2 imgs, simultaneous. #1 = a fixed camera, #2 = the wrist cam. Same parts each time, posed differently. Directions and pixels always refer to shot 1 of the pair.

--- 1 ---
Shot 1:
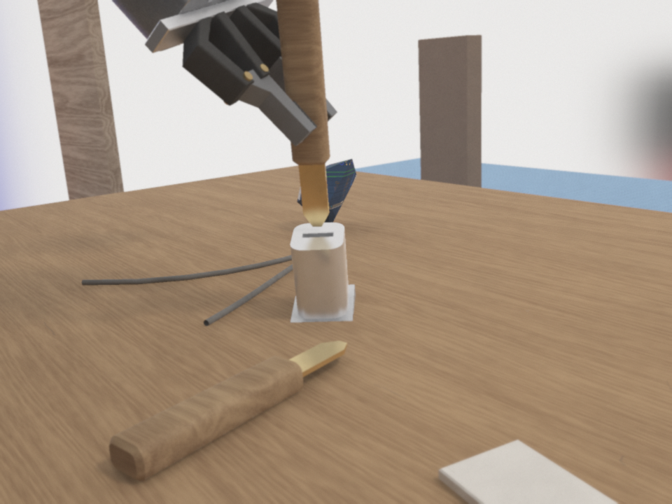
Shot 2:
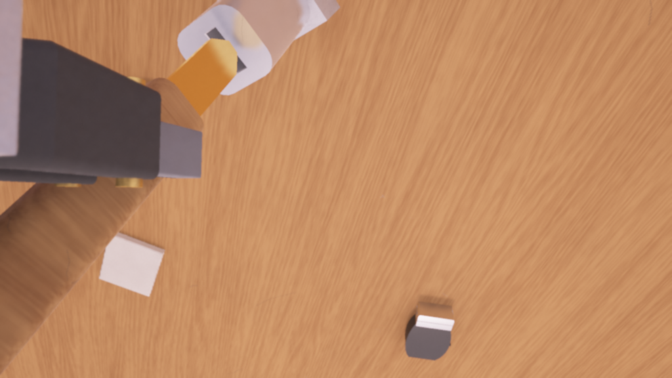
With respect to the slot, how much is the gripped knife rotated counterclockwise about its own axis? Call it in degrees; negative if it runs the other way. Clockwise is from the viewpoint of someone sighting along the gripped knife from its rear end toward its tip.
-5
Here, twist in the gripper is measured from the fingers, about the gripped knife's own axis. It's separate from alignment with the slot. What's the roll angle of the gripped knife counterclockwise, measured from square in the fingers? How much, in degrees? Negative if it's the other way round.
+16
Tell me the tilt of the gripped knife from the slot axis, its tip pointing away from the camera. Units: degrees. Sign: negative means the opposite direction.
0
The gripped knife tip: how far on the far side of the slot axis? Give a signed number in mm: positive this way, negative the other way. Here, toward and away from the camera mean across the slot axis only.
+5
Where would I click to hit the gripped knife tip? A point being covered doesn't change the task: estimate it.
(317, 226)

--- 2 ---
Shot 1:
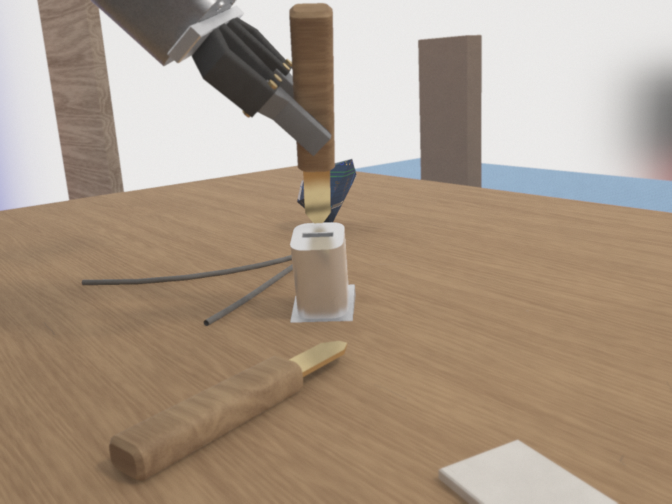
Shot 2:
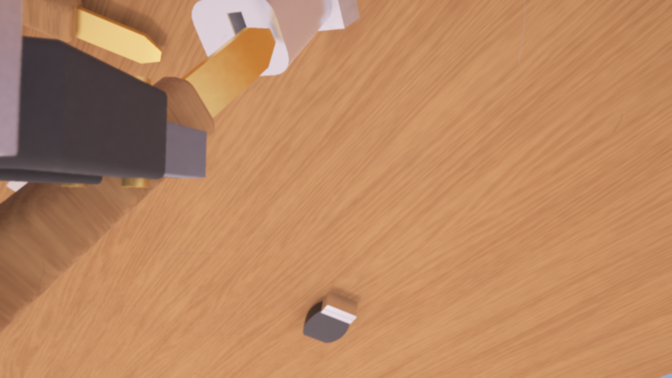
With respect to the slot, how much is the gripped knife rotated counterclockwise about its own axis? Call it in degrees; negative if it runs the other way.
+5
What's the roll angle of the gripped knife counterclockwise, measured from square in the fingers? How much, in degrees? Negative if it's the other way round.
+6
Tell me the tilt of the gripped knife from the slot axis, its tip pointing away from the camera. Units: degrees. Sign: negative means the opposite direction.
+14
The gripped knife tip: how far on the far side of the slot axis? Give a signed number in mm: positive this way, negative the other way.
+12
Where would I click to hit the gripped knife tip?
(318, 222)

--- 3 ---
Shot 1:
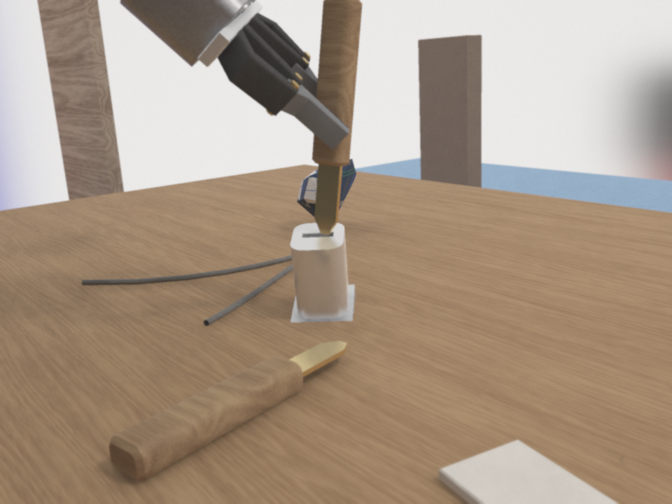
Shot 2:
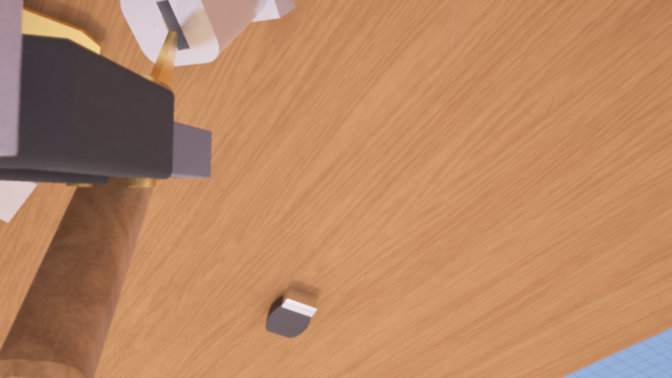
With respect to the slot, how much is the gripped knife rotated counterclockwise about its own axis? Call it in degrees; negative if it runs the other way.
-31
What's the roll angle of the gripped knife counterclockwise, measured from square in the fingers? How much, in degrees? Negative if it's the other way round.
-32
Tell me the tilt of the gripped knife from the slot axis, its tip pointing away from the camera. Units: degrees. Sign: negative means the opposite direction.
-16
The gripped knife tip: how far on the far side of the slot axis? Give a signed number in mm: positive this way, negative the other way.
-1
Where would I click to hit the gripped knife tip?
(325, 234)
